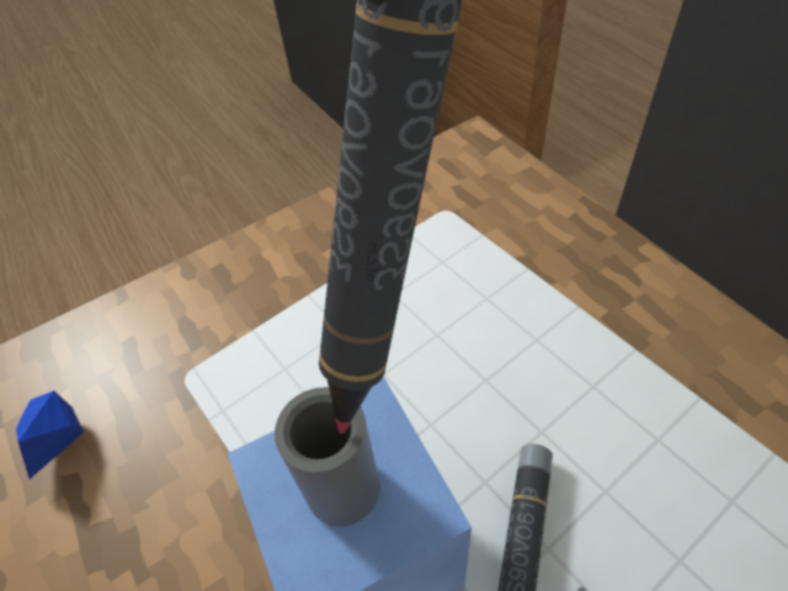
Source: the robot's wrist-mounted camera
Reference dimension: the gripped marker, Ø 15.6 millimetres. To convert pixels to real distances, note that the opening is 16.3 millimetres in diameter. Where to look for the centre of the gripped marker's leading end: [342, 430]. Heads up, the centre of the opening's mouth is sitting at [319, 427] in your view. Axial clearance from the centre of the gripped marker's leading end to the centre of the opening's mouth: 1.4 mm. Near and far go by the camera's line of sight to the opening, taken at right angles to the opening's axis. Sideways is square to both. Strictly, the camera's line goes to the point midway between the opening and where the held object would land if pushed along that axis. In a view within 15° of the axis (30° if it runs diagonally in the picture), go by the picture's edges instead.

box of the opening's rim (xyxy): [288, 399, 351, 457]
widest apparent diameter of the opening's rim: 64 px
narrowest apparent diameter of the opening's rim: 56 px
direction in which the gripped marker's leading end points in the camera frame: [-0.15, 0.78, 0.60]
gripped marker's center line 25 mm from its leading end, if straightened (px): [326, 381]
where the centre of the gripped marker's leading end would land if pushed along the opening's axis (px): [342, 433]

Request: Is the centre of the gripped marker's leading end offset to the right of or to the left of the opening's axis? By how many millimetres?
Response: 5.0 mm right

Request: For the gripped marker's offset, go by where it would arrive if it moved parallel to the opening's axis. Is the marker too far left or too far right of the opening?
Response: right

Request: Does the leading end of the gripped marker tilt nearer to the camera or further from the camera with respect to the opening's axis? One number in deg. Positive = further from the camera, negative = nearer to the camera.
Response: -9

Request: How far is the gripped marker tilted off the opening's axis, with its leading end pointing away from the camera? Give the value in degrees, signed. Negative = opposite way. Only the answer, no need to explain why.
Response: -9

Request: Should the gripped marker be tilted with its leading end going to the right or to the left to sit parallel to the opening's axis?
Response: right

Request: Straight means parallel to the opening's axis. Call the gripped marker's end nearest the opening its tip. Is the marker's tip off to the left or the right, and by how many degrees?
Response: The left, 17°

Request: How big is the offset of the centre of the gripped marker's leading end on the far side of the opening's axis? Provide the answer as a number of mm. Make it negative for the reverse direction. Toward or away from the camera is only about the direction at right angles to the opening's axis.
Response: -3.9

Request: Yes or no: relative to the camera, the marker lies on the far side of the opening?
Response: No
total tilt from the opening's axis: 19°
